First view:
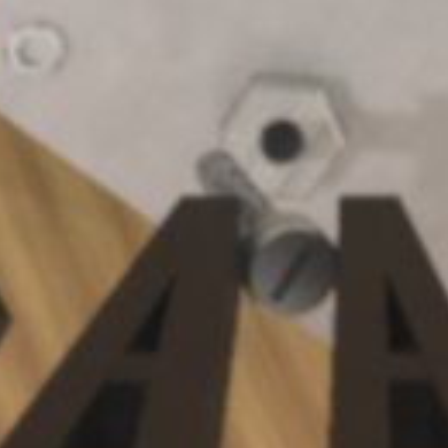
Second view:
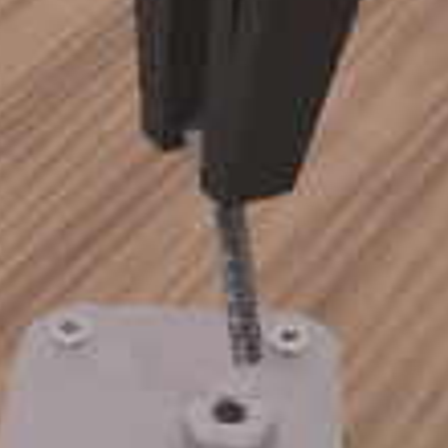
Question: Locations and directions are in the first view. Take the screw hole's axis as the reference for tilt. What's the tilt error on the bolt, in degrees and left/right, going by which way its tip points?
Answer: 15.9° left
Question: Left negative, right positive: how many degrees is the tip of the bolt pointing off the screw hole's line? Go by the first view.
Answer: -15.9°
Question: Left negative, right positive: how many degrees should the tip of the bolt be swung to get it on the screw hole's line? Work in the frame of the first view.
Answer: 15.9°
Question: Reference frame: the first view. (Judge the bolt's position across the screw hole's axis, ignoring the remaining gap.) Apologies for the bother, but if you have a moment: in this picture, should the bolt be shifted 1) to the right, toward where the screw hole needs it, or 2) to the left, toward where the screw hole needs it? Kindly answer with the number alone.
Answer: 1
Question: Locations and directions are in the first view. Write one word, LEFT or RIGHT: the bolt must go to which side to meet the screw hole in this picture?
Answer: RIGHT
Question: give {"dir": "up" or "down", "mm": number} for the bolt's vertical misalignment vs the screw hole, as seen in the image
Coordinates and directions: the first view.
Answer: {"dir": "up", "mm": 0.9}
